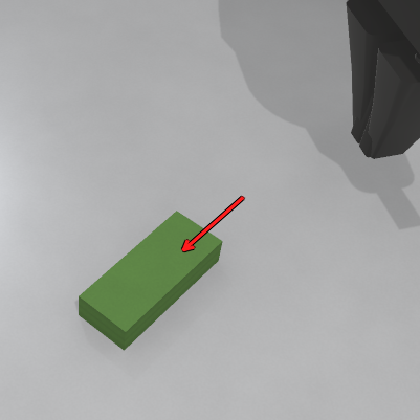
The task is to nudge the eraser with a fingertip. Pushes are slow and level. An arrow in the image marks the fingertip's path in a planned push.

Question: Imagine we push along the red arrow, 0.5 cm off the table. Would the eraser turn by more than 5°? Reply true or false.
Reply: false
